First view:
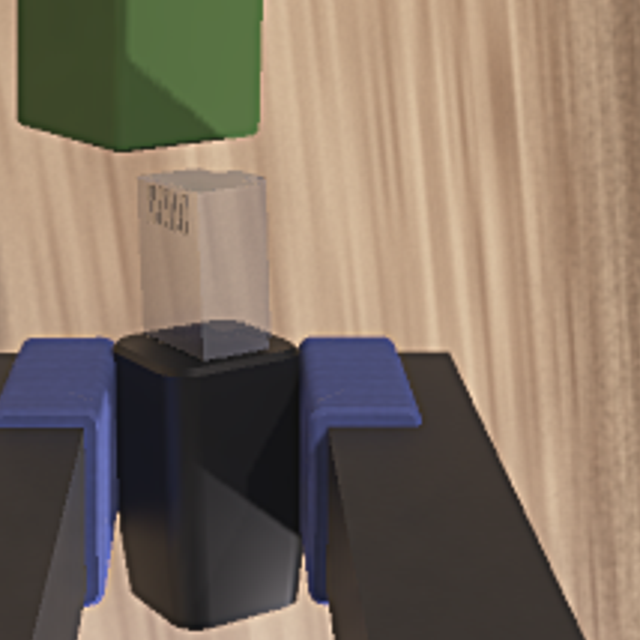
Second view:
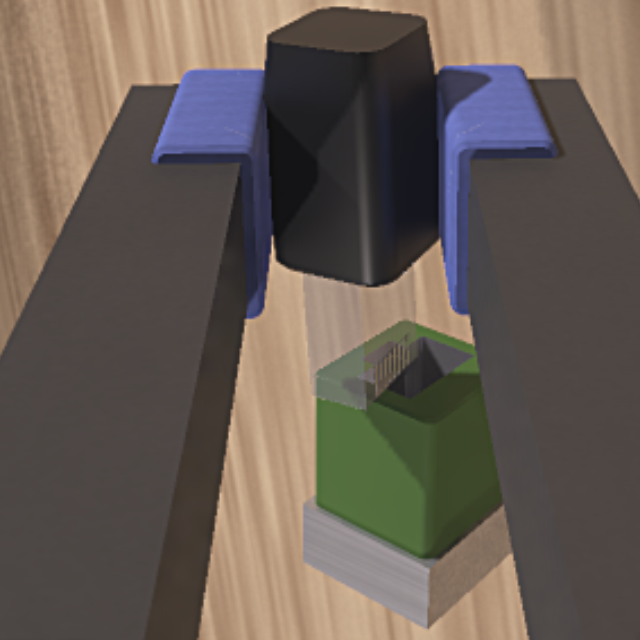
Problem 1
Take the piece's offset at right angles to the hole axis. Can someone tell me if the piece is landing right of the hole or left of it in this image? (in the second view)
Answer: It's landing left of it.
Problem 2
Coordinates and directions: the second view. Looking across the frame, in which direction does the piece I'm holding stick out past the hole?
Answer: To the left.
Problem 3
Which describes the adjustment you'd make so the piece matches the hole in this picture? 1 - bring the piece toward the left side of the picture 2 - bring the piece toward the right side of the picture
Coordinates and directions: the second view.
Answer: 2
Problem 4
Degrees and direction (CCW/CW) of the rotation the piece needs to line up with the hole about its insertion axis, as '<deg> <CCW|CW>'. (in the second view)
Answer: 9.8 CW
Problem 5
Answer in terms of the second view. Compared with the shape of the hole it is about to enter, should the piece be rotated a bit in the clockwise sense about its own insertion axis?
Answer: Yes
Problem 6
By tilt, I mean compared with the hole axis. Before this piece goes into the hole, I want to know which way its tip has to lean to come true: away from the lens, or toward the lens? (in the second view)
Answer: Toward the lens
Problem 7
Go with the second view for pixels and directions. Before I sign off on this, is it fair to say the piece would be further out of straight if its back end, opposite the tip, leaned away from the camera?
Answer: No
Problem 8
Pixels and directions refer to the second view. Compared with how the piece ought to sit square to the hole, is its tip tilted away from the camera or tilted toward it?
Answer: Away from the camera
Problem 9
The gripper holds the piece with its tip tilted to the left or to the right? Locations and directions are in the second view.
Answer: The tip is tilted to the right.
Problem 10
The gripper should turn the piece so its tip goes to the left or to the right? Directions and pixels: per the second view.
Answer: So the tip goes to the left.
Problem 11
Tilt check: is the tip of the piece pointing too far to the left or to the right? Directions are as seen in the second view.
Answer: right
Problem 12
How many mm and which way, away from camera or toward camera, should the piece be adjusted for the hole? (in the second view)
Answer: 8 mm away from the camera.
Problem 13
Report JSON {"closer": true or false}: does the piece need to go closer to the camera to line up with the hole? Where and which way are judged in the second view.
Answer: {"closer": false}
